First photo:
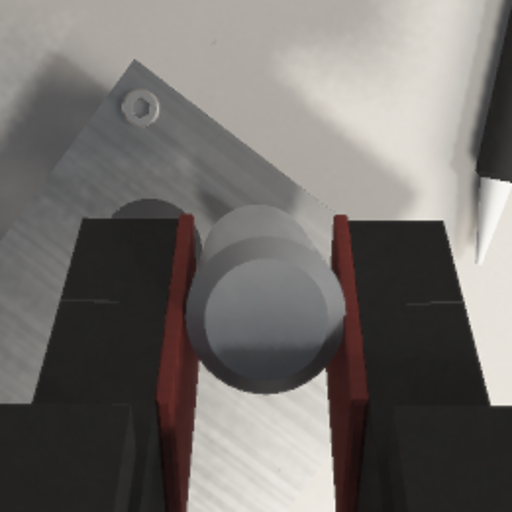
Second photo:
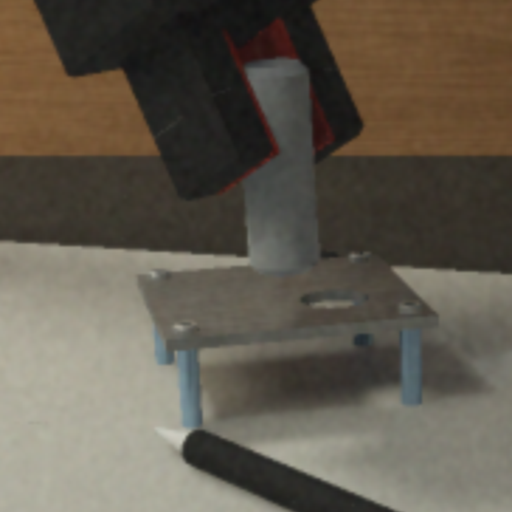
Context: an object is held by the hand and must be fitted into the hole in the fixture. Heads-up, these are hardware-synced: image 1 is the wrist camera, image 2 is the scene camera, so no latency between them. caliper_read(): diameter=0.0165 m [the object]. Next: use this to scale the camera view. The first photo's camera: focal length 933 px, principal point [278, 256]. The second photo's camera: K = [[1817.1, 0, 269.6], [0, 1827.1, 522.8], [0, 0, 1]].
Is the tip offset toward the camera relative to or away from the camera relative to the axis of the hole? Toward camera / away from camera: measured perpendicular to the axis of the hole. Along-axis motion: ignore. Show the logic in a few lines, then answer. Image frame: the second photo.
Tip at [285, 269], hole at [334, 298]
Gap along the axis ≈ 10.9 mm
Pushed straight in, it lands at [286, 314]
Its miss has a component of 14.2 px toward the camera
Scale that way ≈ 1.09 px/mm
Offset = 14.2 / 1.09 = 13.0 mm
=> Toward
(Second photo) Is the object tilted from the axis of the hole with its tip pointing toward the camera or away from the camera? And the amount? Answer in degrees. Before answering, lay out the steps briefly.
If it were straight, the object would be seen about 76° from end-on
It's seen about 75° from end-on
Its back end leans 76 - 75 = 1° toward the camera, so its tip points away from the camera
=> Away, 1°
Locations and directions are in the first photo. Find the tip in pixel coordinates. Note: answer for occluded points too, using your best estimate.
[257, 258]
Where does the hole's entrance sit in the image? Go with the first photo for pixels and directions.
[150, 250]
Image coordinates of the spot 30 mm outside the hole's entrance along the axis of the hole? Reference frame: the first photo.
[121, 278]
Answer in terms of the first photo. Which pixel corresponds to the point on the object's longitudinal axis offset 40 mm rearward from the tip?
[264, 306]
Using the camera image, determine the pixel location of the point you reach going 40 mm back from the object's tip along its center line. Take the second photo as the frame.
[273, 96]
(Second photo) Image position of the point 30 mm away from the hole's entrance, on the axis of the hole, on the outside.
[330, 175]
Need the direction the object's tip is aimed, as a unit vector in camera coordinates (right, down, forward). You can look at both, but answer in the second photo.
[0.07, 0.92, 0.39]
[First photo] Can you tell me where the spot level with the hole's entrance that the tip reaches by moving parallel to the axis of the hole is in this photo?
[257, 249]
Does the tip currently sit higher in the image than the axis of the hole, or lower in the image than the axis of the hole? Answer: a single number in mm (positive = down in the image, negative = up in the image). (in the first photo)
-0.1
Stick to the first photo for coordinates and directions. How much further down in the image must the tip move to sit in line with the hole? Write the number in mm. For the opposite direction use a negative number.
0.1
